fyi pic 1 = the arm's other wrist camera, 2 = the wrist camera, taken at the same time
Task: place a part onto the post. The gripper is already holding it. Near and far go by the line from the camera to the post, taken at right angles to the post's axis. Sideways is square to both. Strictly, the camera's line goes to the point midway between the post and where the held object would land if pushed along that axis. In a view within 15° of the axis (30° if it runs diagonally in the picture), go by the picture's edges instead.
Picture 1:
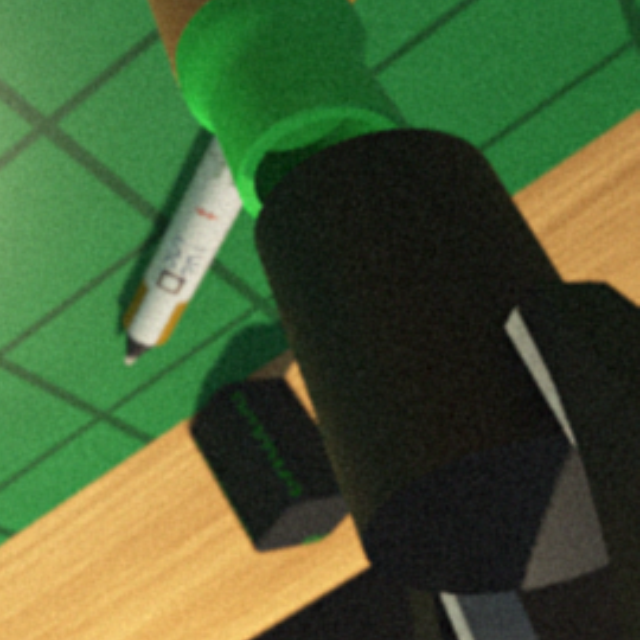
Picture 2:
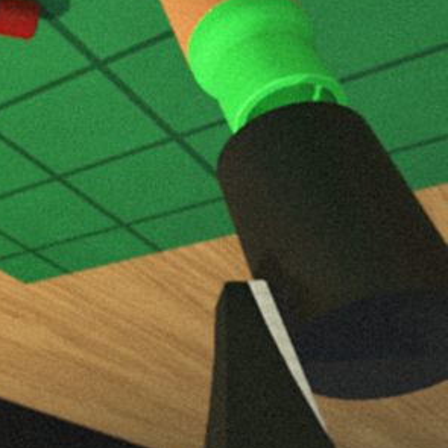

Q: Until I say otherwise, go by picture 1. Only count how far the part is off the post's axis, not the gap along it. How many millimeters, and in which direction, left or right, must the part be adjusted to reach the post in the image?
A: 2.2 mm, left

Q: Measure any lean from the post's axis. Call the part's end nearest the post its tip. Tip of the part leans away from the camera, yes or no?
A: No

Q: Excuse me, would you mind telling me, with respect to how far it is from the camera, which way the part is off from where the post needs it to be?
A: Too far from the camera

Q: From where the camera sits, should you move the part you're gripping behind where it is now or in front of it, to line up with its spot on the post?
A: In front

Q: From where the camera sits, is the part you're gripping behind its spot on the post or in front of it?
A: Behind
